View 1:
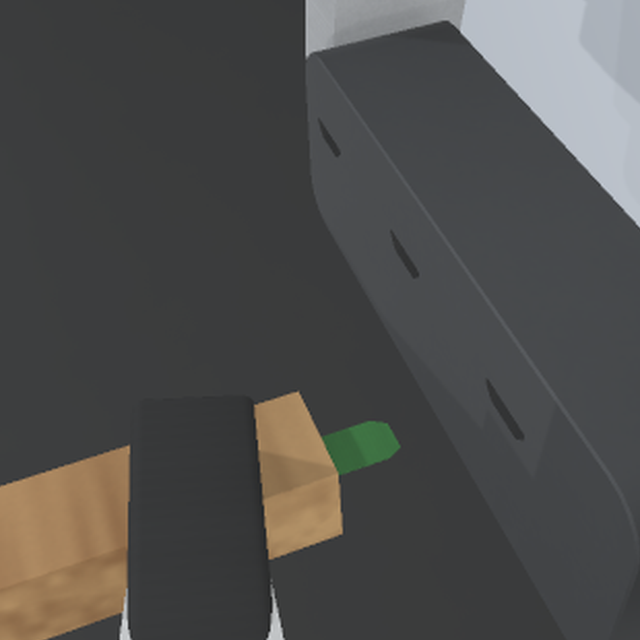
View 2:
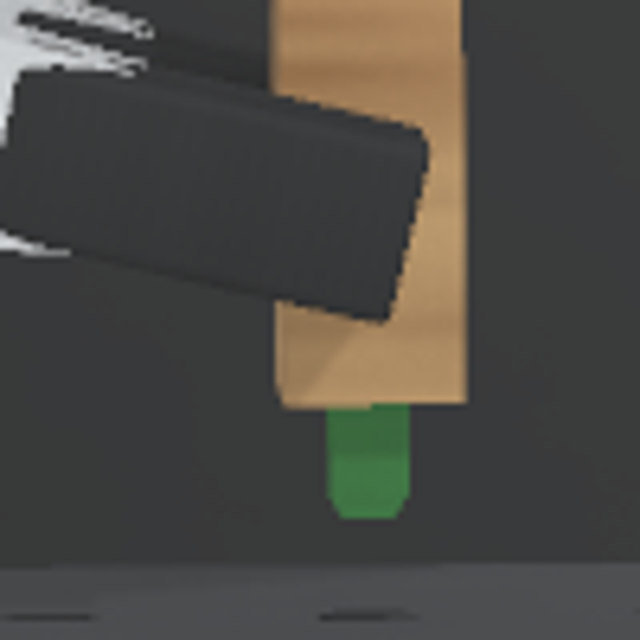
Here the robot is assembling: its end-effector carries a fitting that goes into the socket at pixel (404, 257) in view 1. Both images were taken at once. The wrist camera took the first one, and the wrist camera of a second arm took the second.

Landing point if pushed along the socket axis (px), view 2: (368, 519)
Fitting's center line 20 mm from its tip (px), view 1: (234, 491)
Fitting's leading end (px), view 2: (368, 517)
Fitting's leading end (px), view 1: (394, 437)
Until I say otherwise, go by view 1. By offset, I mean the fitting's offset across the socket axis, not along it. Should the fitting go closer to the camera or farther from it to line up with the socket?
Closer
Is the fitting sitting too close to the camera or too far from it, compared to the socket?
Too far
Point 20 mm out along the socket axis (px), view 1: (207, 315)
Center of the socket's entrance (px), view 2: (367, 615)
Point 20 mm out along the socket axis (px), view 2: (366, 301)
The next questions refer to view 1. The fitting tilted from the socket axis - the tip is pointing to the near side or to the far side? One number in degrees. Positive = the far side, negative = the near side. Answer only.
0
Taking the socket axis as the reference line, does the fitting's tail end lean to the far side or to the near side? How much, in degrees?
0°
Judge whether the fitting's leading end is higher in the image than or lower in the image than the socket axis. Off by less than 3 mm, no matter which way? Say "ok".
Lower
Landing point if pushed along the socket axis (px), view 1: (395, 436)
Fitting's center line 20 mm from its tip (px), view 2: (366, 250)
